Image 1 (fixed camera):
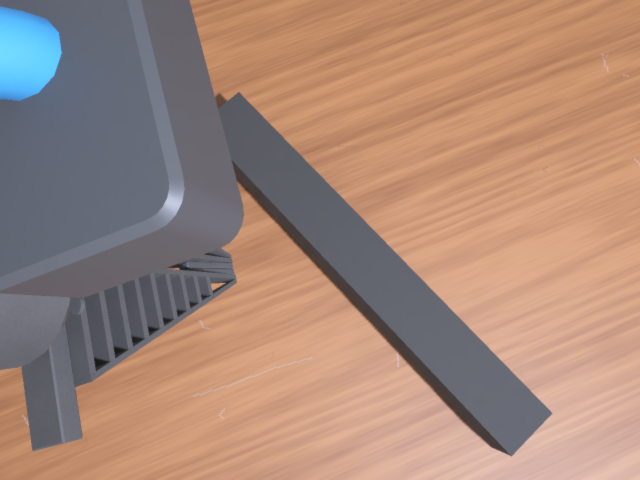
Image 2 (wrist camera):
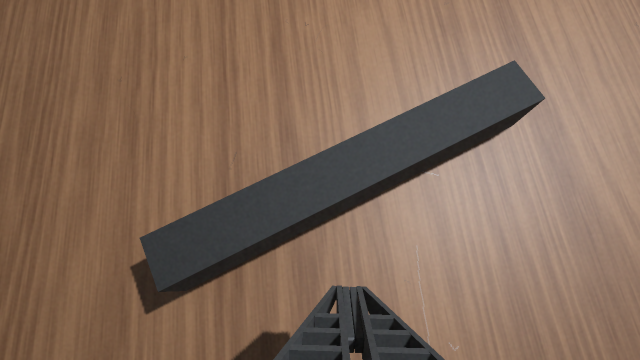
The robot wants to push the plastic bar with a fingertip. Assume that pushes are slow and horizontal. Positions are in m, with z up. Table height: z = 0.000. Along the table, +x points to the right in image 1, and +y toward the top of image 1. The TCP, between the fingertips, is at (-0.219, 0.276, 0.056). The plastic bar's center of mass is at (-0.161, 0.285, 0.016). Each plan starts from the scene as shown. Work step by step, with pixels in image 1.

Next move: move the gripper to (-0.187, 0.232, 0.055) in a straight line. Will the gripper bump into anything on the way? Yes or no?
Path of the gripper's tip: (229, 270) to (306, 379)
Height above the table: 0.056 m to 0.055 m
Nothing is in the way.
Answer: No

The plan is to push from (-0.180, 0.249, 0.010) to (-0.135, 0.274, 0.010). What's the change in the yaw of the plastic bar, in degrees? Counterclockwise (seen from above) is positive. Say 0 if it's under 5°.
Center of mass: (362, 266)
Path: (324, 341) to (415, 289)
Looking along the push, its line passes 0.022 m right of the center of mass.
Pushing on the right turns it counterclockwise.
Answer: 16
